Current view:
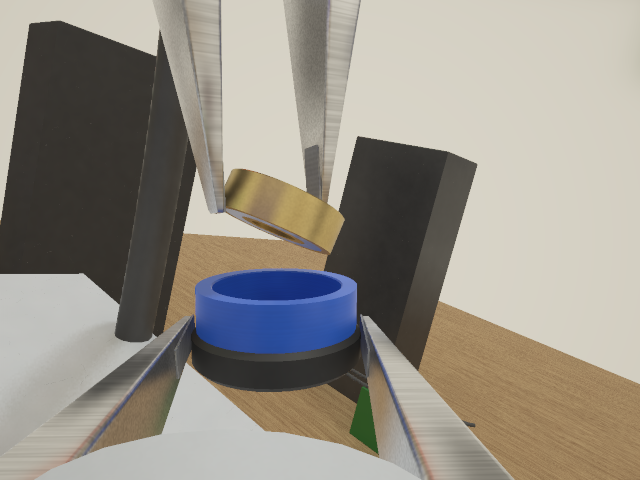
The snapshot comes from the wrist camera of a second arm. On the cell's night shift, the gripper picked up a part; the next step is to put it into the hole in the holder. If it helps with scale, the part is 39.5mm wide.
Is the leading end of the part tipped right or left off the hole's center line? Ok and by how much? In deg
left, 23.4°
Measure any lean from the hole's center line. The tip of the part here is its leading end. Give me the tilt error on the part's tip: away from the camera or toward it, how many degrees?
Toward the camera, 12.3°
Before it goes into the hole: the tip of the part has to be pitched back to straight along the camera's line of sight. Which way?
Away from the lens
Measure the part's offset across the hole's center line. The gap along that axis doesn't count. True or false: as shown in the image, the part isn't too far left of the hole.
False
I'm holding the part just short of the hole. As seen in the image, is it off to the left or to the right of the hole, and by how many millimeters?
To the left, 1.3 mm
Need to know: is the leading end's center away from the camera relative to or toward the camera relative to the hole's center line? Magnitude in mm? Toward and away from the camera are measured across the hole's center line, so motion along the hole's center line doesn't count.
away, 5.7 mm
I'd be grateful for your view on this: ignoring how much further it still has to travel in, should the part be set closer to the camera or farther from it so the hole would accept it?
closer
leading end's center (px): (273, 230)
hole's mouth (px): (277, 283)
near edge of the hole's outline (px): (278, 300)
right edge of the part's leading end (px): (329, 254)
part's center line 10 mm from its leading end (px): (285, 202)
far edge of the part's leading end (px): (269, 234)
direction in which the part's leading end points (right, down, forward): [-0.38, 0.92, -0.12]
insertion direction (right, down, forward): [-0.01, 0.99, 0.13]
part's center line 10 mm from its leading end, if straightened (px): (273, 199)
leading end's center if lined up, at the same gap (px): (277, 232)
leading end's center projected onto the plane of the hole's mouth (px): (273, 279)
